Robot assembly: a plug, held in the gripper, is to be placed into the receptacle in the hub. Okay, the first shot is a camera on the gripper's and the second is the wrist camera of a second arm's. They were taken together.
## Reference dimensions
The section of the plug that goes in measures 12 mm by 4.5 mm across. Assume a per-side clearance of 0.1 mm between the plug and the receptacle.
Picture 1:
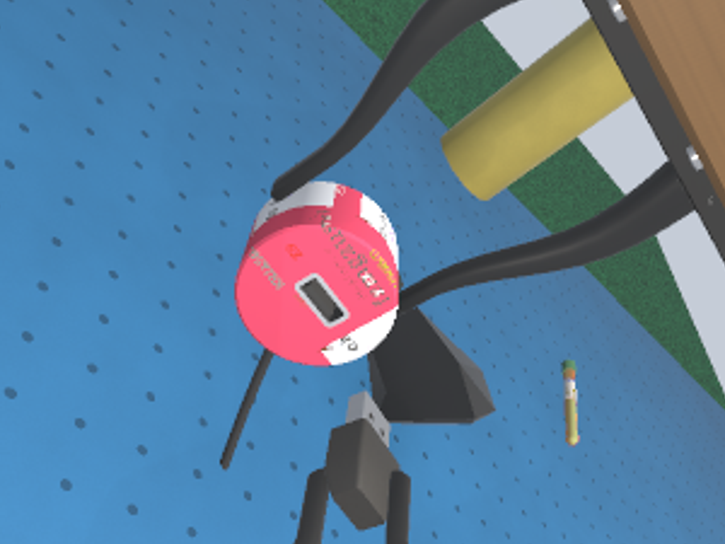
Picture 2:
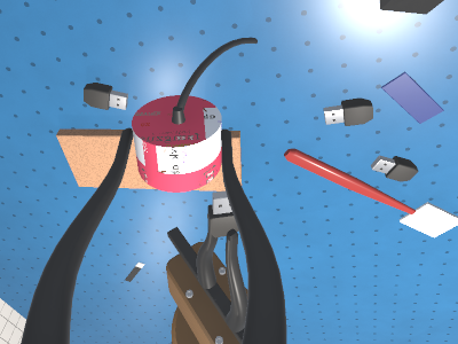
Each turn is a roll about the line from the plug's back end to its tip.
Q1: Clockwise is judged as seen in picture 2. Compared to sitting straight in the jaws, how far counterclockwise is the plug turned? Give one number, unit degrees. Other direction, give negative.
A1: -26
